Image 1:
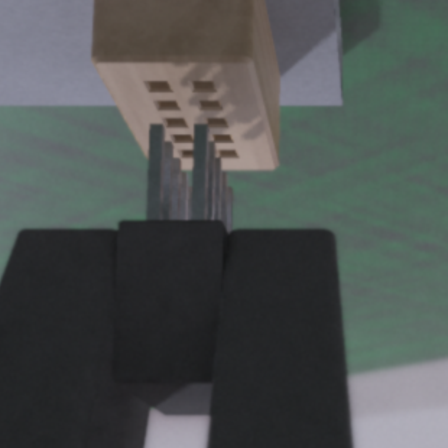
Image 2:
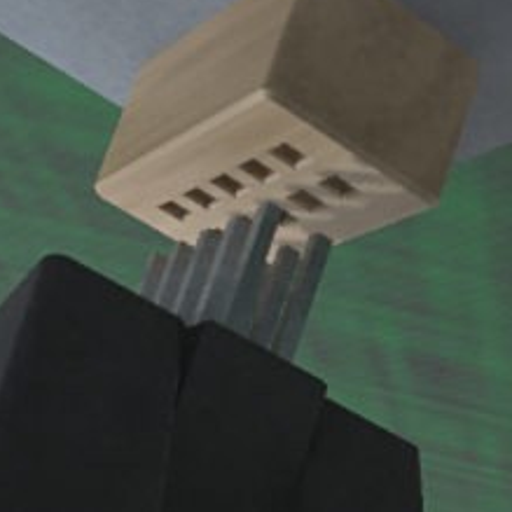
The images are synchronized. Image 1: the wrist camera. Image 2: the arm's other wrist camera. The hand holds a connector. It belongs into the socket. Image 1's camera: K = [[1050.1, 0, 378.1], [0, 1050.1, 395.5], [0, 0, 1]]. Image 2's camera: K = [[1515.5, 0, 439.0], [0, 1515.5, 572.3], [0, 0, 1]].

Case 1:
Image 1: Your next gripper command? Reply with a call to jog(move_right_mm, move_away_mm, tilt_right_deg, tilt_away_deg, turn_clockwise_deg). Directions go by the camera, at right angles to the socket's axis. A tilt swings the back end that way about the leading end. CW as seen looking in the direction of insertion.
jog(0.0, -0.1, 0, 0, 0)
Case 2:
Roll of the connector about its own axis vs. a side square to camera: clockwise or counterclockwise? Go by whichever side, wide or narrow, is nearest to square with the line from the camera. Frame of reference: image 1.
Counterclockwise
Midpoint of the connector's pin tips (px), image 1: (194, 159)
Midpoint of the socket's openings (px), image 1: (195, 122)
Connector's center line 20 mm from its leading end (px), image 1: (188, 389)
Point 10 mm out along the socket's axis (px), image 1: (192, 234)
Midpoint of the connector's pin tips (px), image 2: (236, 248)
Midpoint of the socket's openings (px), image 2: (254, 200)
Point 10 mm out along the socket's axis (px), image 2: (201, 347)
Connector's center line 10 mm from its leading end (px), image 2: (182, 397)
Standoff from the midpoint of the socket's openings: 3.3 mm
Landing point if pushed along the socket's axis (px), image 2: (253, 200)
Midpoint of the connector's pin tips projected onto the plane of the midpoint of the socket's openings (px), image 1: (195, 123)
